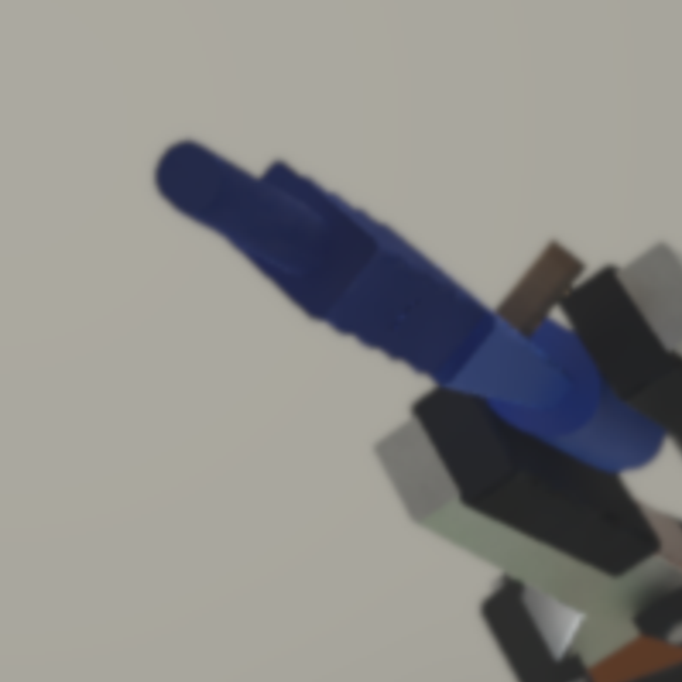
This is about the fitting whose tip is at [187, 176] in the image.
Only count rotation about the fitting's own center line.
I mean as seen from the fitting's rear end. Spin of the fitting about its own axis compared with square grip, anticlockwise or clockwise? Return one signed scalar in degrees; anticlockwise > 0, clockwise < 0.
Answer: -16
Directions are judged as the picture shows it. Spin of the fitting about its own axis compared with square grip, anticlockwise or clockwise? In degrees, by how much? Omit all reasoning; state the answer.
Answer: Anticlockwise, 16°
